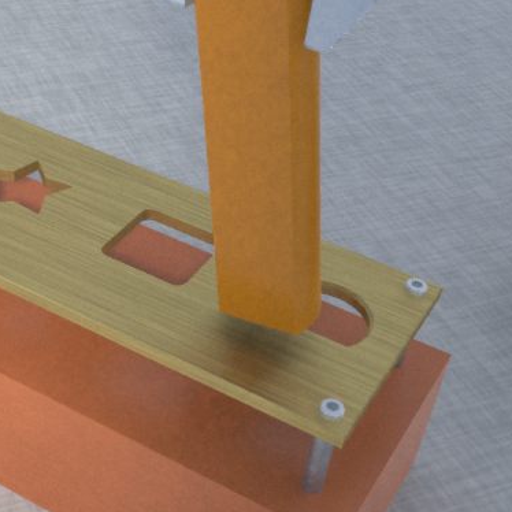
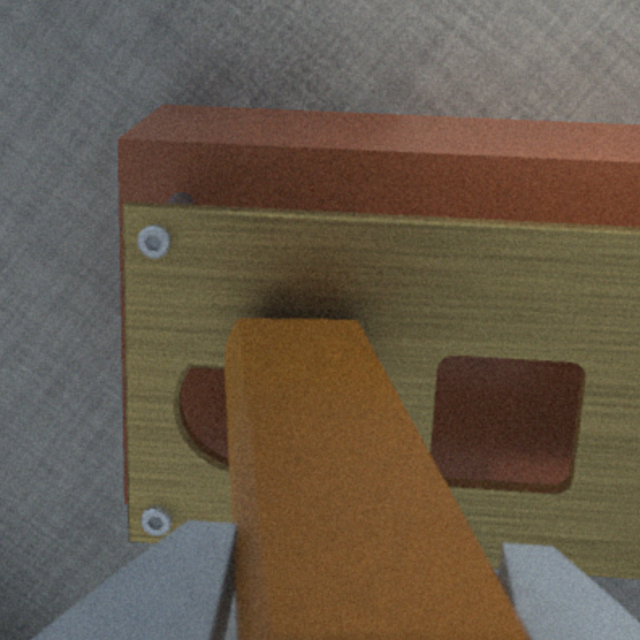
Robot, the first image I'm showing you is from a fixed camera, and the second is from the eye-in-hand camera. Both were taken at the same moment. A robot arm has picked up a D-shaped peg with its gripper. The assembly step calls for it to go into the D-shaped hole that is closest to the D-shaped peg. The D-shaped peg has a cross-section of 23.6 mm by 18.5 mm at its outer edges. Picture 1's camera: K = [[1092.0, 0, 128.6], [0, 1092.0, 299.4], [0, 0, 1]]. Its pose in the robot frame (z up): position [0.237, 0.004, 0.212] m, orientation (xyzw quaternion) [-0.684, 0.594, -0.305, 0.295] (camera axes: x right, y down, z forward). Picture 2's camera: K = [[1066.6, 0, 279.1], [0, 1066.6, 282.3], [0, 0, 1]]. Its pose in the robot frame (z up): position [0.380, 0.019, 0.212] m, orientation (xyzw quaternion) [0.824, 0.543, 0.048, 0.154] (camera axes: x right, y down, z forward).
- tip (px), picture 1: (269, 309)
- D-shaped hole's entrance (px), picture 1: (321, 312)
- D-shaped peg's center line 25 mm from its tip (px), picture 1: (266, 223)
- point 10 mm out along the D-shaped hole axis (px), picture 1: (328, 280)
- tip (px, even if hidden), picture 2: (295, 357)
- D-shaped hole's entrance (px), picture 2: (245, 409)
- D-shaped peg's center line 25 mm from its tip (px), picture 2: (309, 406)
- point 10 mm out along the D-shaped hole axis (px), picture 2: (238, 434)
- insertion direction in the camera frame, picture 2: [0.09, -0.31, 0.95]
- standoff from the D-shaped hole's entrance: 5.3 mm
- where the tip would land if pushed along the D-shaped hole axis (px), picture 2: (298, 345)
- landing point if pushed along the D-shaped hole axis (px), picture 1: (266, 326)

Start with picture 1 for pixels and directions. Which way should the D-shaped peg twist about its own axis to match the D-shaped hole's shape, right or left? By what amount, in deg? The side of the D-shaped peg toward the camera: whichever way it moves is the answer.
0.0°

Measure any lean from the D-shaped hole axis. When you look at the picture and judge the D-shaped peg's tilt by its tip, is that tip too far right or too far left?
The tip is too far right.

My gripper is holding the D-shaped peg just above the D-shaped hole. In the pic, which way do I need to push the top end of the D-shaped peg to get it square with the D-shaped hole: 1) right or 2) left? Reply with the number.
1

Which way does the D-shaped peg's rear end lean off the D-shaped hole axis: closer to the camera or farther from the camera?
closer

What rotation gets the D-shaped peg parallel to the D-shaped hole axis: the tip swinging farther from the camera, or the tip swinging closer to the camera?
closer

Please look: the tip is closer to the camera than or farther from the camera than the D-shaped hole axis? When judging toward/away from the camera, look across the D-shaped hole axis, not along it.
closer

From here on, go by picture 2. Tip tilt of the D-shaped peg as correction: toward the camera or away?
As correction, the tip should be tilted 7.4° toward the camera.

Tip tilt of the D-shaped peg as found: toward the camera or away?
As found, the tip is tilted 7.4° away from the camera.
